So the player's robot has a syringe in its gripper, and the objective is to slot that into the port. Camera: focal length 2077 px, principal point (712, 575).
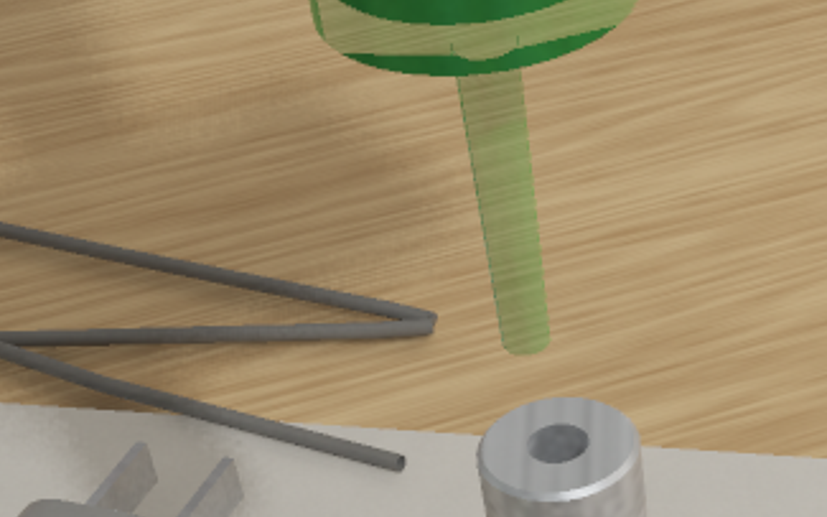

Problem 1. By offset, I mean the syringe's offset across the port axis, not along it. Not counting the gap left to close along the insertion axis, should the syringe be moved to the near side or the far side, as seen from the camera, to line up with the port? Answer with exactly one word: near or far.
far

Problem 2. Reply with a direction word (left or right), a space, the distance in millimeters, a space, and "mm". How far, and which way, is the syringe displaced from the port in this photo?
left 1.1 mm

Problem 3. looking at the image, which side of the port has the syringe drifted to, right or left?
left
